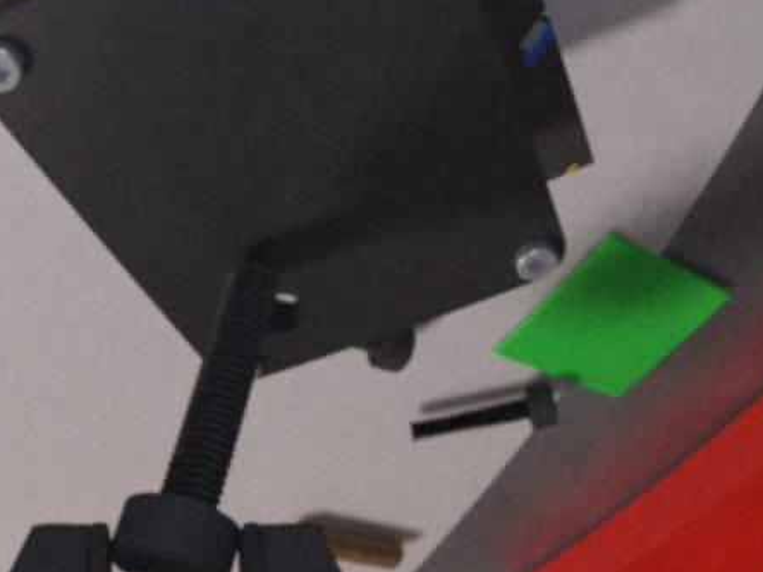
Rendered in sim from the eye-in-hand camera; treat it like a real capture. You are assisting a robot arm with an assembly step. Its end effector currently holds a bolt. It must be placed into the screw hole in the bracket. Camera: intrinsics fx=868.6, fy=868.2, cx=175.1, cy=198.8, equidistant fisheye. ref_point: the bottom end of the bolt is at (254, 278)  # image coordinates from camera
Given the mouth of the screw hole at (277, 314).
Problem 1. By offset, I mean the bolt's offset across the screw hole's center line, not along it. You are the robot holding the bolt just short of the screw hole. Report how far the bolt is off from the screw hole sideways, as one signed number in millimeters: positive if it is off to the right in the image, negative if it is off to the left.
-3.4 mm
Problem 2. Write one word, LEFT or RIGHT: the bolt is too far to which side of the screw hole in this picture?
LEFT
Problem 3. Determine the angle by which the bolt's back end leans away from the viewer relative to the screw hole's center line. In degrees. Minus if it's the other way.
6
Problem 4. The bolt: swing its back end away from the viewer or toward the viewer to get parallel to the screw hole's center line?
Toward
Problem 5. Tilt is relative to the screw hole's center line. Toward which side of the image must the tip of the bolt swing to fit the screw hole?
Left
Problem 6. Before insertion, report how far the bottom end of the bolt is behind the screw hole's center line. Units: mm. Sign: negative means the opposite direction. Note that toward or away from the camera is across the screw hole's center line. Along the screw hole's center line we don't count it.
-11.4
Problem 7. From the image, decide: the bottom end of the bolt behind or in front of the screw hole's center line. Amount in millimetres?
11.4 mm in front
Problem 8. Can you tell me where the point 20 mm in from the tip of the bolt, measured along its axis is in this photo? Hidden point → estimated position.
(222, 390)
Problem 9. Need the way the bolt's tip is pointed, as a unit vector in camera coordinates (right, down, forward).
[0.27, -0.71, 0.65]
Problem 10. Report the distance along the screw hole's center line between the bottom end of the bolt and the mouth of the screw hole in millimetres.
3.0 mm
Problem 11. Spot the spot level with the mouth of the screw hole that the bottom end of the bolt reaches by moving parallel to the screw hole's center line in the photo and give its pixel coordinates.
(254, 264)
